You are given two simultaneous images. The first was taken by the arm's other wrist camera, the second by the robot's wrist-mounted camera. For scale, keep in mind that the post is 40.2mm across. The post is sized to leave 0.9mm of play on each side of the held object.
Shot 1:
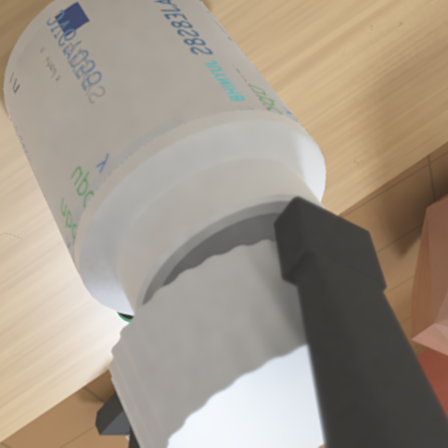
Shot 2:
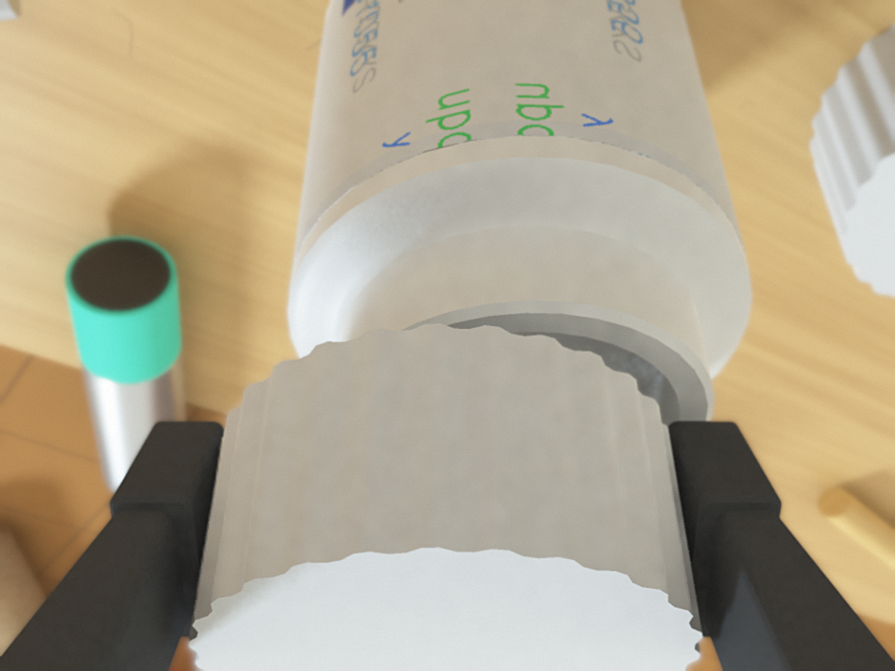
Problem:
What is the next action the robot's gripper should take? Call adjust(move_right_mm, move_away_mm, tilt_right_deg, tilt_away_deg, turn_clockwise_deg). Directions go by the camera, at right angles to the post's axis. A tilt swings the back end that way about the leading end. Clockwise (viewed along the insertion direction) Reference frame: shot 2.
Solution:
adjust(8.2, 0.9, 0, 0, 0)
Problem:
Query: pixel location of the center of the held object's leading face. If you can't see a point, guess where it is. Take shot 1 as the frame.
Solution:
[225, 325]
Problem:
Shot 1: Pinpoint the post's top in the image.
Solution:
[239, 277]
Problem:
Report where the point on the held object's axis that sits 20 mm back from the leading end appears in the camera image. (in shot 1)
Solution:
[277, 417]
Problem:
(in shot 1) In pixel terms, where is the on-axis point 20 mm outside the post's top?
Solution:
[293, 365]
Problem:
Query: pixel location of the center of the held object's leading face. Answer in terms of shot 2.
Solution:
[445, 462]
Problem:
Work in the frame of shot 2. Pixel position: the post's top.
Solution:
[523, 428]
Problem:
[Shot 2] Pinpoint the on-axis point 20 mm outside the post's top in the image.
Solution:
[533, 607]
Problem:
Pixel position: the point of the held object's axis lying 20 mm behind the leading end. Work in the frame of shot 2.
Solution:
[445, 652]
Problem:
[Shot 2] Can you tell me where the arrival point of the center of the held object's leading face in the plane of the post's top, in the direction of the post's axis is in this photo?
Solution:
[445, 425]
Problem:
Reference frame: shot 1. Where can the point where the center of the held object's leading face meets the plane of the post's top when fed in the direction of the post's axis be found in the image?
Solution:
[214, 307]
